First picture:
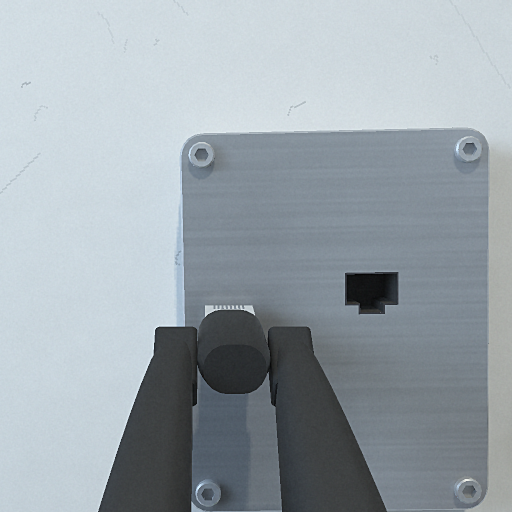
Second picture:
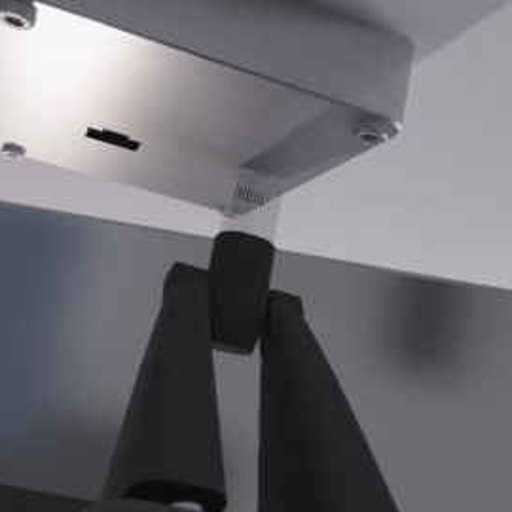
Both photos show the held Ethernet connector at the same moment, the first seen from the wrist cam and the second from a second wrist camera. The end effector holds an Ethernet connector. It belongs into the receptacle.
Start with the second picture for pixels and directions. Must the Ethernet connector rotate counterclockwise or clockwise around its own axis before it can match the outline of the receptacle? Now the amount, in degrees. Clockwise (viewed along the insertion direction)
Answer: counterclockwise, 1 degree
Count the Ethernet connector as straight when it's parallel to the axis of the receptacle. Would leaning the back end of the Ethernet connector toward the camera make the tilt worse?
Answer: Yes
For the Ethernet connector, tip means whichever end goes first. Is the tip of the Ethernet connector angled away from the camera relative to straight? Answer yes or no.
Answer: yes
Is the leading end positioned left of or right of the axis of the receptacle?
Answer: right
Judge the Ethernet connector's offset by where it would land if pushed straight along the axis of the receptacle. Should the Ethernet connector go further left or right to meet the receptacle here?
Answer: left
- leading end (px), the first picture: (228,318)
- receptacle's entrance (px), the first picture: (371,288)
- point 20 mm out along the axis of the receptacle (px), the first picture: (389,296)
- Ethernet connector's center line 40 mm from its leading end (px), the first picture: (234,368)
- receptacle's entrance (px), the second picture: (112,139)
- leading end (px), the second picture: (256,183)
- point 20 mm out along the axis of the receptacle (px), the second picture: (92,219)
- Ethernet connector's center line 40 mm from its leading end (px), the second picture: (225,345)
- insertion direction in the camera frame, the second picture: [0.21, -0.95, 0.21]
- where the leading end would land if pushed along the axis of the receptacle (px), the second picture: (258,174)
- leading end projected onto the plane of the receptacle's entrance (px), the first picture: (228,317)
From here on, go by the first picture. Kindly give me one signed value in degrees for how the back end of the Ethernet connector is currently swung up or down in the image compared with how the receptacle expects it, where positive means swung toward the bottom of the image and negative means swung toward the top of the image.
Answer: +7°
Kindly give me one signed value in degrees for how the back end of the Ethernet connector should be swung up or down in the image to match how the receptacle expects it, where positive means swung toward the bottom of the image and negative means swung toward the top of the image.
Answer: -7°
